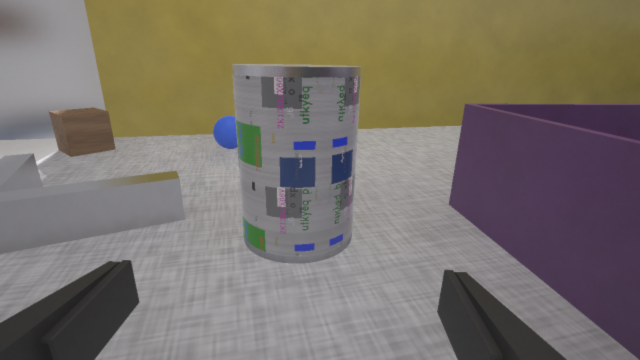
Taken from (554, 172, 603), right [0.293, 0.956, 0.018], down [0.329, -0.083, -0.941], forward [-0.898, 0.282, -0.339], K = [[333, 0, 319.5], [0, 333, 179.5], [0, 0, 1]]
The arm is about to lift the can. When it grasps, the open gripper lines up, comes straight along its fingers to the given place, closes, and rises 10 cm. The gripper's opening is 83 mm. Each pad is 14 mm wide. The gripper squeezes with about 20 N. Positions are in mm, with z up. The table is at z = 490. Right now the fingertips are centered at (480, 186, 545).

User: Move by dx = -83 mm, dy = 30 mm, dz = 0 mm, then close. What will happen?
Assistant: The fingers miss it, and close on air.
